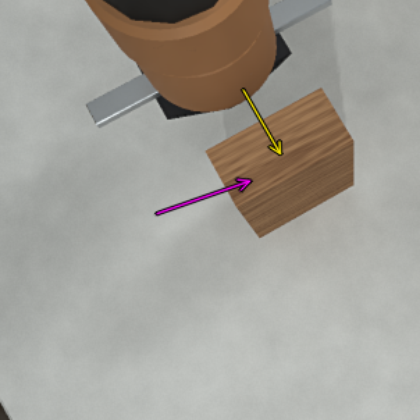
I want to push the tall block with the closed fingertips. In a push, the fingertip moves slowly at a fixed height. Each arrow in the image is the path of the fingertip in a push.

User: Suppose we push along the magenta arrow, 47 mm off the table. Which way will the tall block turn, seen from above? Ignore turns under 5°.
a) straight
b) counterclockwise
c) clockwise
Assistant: a
